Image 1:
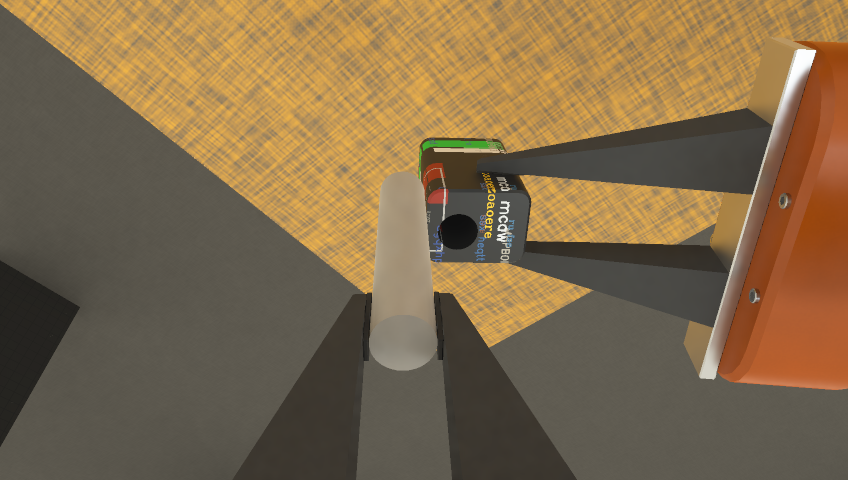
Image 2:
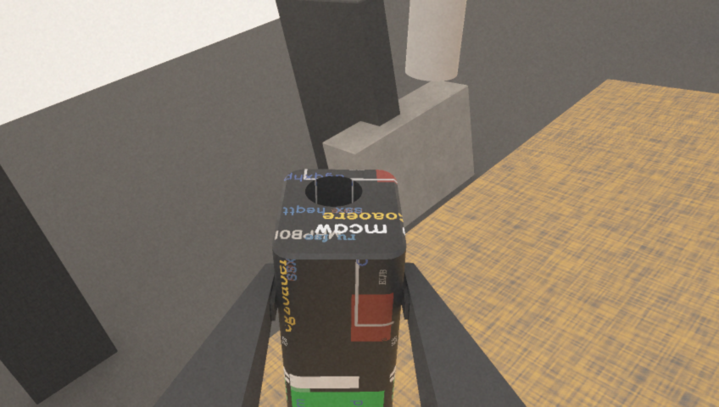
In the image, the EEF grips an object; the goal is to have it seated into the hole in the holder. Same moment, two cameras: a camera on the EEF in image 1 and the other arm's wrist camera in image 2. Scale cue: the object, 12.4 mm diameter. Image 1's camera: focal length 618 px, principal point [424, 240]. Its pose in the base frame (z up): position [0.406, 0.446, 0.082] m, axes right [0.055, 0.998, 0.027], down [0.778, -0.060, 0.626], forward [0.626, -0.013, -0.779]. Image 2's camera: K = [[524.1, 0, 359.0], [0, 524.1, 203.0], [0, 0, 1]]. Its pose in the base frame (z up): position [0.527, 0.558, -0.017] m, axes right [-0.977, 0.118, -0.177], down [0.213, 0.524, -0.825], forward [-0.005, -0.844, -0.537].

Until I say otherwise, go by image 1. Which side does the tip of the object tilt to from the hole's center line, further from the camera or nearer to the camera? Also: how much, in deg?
0°
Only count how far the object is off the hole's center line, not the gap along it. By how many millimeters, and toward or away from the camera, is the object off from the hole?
26.3 mm toward the camera.
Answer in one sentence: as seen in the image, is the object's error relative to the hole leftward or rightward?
Its error is leftward.
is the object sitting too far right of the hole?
no
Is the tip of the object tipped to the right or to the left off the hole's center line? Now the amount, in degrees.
1° right
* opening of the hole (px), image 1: [458, 232]
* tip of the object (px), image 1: [402, 192]
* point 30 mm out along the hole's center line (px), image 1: [468, 279]
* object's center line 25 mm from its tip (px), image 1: [402, 232]
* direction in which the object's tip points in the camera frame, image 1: [-0.03, -0.46, 0.89]
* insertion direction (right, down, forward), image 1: [-0.06, -0.46, 0.89]
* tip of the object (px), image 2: [431, 72]
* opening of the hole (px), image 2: [333, 190]
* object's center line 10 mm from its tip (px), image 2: [435, 29]
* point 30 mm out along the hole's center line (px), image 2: [332, 62]
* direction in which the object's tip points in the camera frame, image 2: [-0.02, 0.84, 0.54]
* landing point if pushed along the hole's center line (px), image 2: [423, 151]
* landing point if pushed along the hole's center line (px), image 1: [400, 165]
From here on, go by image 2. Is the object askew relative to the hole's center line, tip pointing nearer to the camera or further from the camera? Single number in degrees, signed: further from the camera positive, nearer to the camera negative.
-1
